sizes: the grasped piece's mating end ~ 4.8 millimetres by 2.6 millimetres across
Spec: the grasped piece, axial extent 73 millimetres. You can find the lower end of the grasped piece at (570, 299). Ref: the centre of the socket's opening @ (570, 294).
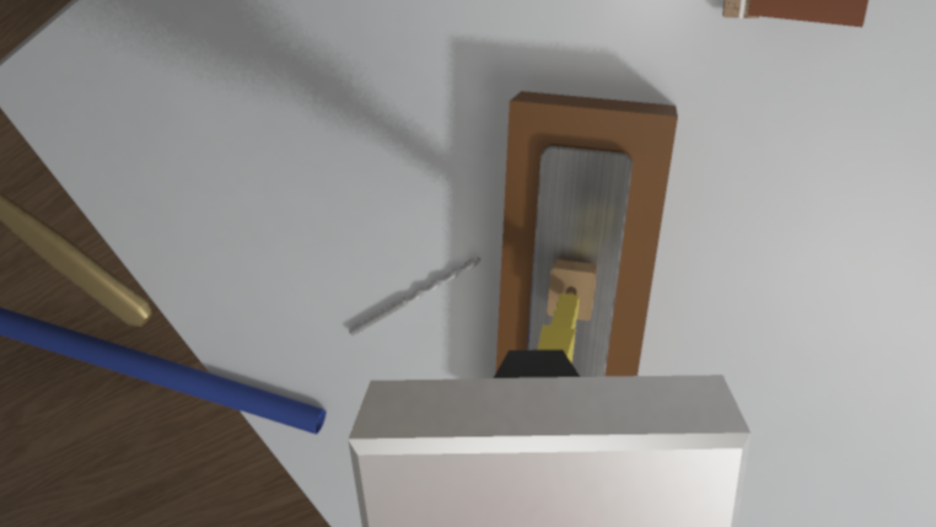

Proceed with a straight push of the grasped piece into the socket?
Yes. It's lined up and straight, so guide it straight in.

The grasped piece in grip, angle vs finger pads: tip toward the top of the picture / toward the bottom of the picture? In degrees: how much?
Down, 1°

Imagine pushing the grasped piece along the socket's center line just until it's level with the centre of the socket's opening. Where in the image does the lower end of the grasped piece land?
(571, 294)

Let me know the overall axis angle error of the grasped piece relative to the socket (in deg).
0°
